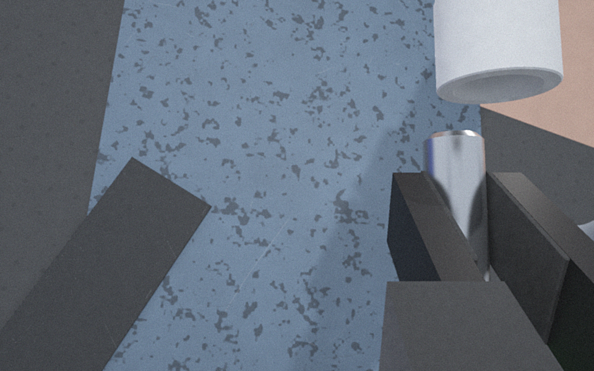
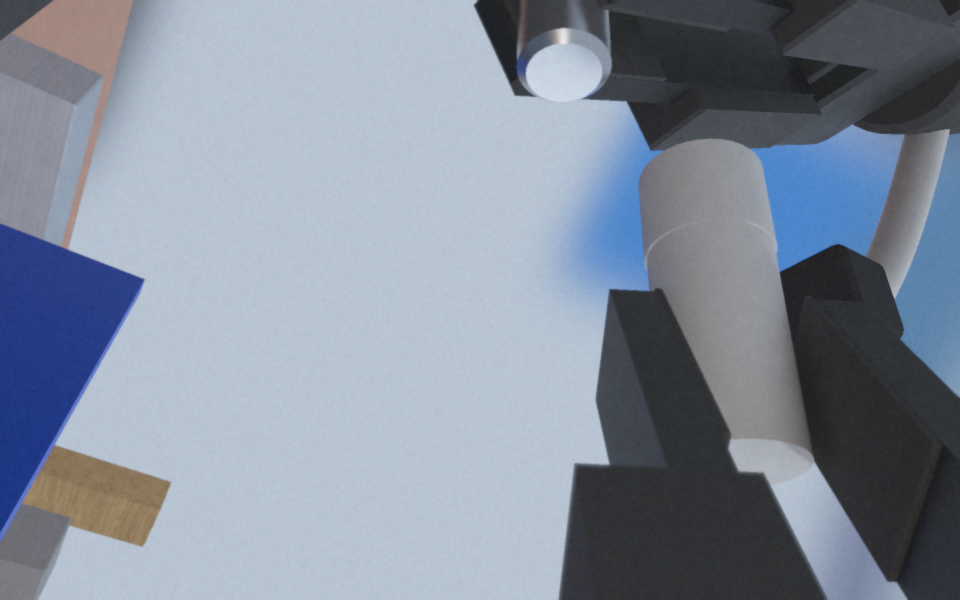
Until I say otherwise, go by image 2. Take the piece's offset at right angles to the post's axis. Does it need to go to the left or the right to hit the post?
left
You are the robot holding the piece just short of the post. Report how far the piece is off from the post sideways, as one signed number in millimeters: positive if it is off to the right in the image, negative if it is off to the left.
+22 mm
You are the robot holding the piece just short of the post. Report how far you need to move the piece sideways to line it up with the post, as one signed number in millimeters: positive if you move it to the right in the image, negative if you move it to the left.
-22 mm
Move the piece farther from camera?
No
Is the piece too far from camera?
Yes
